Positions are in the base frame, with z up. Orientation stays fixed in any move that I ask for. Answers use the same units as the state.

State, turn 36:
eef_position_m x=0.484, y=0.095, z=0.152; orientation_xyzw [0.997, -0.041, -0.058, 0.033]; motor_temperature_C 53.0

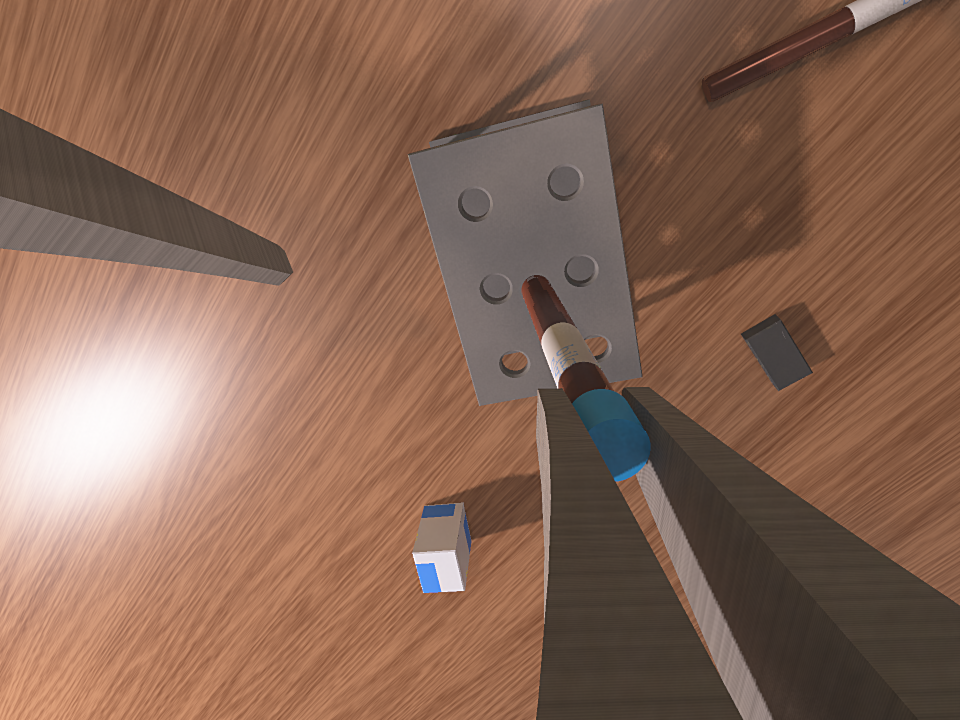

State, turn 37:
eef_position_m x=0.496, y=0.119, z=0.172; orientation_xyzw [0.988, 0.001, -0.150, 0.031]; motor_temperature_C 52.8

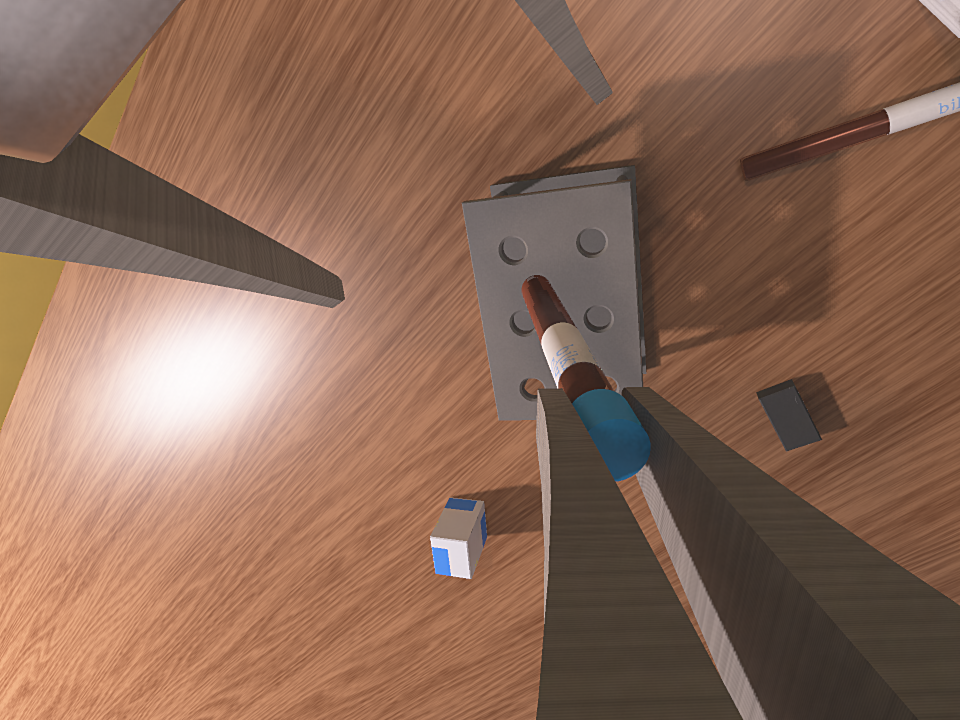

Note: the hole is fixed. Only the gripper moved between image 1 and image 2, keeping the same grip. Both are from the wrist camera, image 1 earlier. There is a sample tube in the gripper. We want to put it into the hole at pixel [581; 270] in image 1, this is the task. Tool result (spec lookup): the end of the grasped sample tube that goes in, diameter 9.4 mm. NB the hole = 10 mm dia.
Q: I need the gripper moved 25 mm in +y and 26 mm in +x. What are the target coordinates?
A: x=0.522, y=0.144, z=0.172
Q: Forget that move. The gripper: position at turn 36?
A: x=0.484, y=0.095, z=0.152
